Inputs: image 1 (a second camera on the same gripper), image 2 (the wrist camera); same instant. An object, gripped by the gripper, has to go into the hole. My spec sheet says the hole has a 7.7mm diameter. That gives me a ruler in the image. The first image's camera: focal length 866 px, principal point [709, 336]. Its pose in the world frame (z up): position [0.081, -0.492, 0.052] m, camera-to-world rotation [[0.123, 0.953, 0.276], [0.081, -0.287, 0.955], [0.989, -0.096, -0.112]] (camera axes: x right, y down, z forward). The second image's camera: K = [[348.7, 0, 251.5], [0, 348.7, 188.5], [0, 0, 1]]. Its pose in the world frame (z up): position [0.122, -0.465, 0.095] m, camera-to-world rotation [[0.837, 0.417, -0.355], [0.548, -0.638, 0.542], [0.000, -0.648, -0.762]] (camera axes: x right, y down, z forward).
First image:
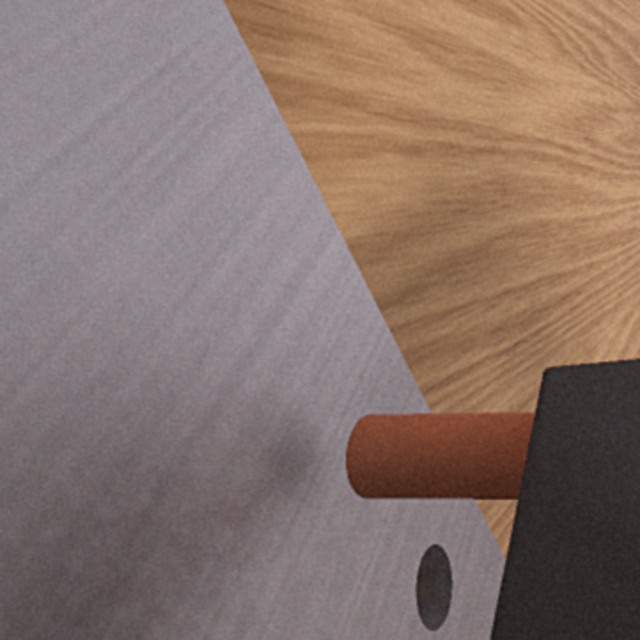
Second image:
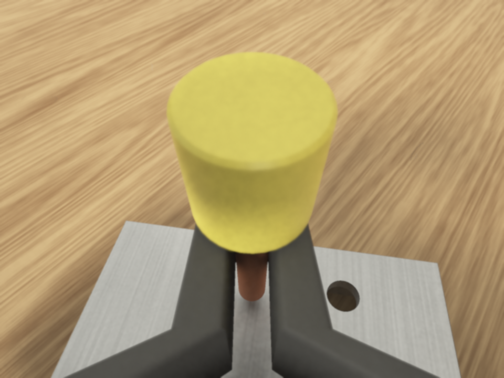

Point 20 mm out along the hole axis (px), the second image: [363, 252]
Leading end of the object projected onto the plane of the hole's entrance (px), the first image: [323, 460]
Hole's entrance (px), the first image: [435, 587]
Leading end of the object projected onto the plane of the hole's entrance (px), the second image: [251, 294]
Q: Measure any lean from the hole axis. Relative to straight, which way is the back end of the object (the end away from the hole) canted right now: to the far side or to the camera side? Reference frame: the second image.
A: Camera side
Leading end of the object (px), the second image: [251, 287]
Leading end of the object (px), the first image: [370, 456]
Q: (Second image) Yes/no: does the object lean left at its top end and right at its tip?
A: no
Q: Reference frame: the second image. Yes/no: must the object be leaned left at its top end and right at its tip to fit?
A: yes
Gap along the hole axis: 3.6 mm
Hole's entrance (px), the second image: [343, 295]
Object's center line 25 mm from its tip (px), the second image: [252, 236]
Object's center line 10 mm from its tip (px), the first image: [499, 455]
